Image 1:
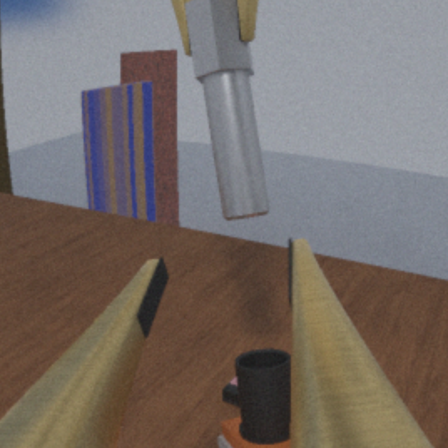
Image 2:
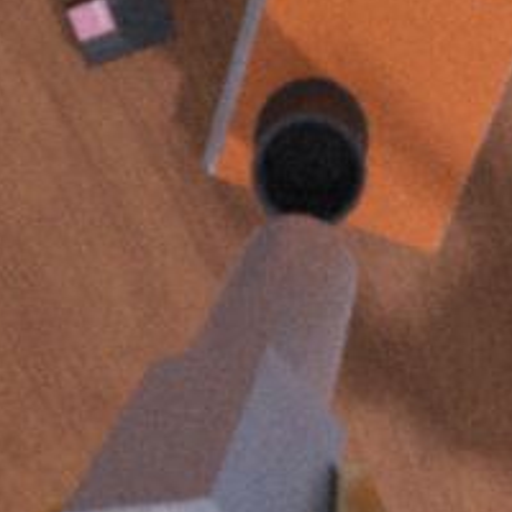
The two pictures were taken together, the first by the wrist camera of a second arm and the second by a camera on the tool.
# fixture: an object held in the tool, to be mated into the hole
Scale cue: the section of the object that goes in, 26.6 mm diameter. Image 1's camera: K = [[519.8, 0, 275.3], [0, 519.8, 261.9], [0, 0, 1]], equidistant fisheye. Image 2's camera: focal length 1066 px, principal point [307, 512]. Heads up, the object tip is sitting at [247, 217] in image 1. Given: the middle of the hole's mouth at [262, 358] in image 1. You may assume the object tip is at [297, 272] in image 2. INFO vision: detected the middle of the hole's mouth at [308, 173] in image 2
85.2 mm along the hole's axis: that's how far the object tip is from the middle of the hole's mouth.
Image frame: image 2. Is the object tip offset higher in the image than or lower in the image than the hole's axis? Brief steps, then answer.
Tip at [297, 272], hole at [308, 173]
Gap along the axis ≈ 85.2 mm
Pushed straight in, it lands at [306, 178]
Its miss has a component of 5.0 px toward the bottom of the picture
Scale that way ≈ 3.52 px/mm
Offset = 5.0 / 3.52 = 1.4 mm
So: lower
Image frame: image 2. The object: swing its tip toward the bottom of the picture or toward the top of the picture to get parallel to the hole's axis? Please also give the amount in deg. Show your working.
Tip at [297, 272]
50 mm back along its center line: [264, 362]
If it were straight, that would be at [289, 359]
The difference has a component of 3.4 px toward the bottom of the picture
At about 5.13 px/mm, that's 3.4 / 5.13 = 0.7 mm
Its tail end leans asin(0.7 / 50) = 1° that way, so its tip points toward the top of the picture
So: down, 1°
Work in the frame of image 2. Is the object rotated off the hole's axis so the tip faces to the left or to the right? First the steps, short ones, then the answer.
Tip at [297, 272]
50 mm back along its center line: [264, 362]
If it were straight, that would be at [289, 359]
The difference has a component of 25.8 px to the left
At about 5.5 px/mm, that's 25.8 / 5.5 = 4.7 mm
Its tail end leans asin(4.7 / 50) = 5° that way, so its tip points to the right
So: right
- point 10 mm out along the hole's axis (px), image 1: [261, 343]
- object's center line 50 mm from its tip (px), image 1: [233, 129]
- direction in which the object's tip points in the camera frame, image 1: [0.15, 0.98, 0.14]
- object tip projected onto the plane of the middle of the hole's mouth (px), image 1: [260, 359]
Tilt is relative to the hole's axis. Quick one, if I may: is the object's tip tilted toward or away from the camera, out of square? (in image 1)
Toward
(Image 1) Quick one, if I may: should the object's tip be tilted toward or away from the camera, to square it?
Away
